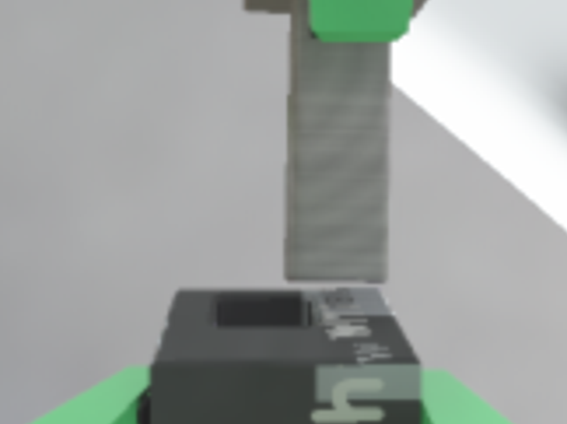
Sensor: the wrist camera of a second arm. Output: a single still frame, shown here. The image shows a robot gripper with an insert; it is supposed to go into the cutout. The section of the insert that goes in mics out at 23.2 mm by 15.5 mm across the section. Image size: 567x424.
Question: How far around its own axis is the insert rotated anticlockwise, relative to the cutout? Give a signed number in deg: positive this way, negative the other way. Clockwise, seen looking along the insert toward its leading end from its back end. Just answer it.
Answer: 1.2
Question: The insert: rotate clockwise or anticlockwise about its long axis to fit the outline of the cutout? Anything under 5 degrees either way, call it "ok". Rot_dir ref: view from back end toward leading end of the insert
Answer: ok
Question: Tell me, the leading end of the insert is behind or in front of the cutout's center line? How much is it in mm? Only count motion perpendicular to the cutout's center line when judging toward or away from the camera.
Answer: Hard to tell from this view: probably between 11.0 mm in front and 1.0 mm behind. I'd look again from closer, or from another side.
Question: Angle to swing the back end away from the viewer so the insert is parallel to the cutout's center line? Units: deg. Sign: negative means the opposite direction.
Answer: -11.6
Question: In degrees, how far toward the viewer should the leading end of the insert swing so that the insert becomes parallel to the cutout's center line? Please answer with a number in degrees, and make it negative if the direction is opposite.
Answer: -11.6
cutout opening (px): (264, 308)
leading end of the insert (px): (332, 282)
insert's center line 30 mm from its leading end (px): (336, 102)
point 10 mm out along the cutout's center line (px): (264, 249)
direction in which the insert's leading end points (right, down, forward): [-0.02, 1.00, 0.04]
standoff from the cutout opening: 4.9 mm
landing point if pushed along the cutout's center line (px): (332, 311)
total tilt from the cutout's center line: 11.6 degrees
